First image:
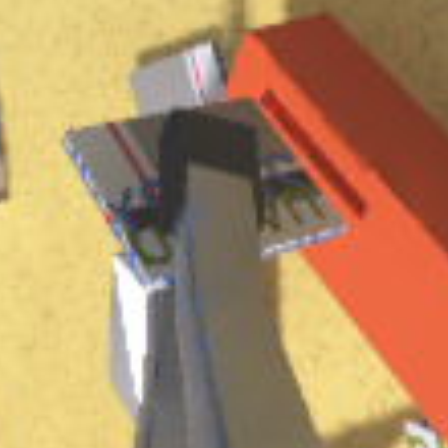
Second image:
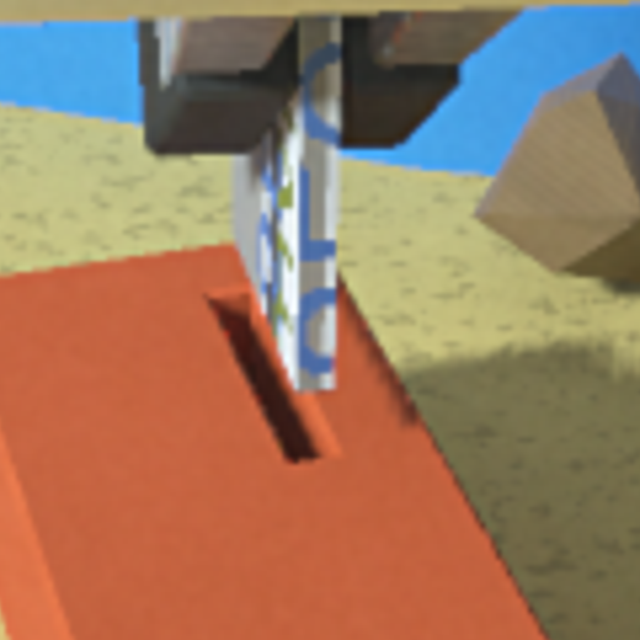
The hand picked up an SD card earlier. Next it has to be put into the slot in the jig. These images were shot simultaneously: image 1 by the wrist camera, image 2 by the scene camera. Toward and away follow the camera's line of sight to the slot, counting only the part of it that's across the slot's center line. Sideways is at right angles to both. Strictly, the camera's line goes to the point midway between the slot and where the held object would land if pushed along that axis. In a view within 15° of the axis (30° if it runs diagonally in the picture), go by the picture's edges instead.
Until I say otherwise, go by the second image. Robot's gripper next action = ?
Tilt the SD card's back end 5° left, pivoting on its leading end. Twist it 3° counterclockwise, as seen from its back end. Move the SD card 1 mm left and 2 mm away from the camera. Then push it straight in.
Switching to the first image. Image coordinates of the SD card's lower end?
[294, 162]
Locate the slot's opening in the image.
[309, 148]
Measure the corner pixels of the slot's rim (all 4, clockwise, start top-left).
[263, 85], [365, 205], [360, 217], [259, 97]
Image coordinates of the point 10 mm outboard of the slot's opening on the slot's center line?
[255, 165]
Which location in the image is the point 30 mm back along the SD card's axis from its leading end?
[115, 204]
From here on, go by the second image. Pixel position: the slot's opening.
[269, 369]
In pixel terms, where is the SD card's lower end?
[280, 311]
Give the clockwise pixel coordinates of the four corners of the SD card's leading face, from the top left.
[232, 237], [266, 235], [333, 393], [295, 395]
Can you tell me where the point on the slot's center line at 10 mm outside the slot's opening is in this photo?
[257, 211]
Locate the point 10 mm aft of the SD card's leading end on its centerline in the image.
[283, 148]
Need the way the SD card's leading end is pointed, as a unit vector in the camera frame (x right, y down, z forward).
[-0.03, 0.92, 0.39]
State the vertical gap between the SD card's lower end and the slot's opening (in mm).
4 mm
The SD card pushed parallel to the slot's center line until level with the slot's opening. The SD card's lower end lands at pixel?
[285, 380]
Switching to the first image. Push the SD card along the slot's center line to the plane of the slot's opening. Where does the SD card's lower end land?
[318, 154]
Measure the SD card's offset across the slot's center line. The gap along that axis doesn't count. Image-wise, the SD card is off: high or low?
Low
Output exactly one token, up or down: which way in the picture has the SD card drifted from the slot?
down
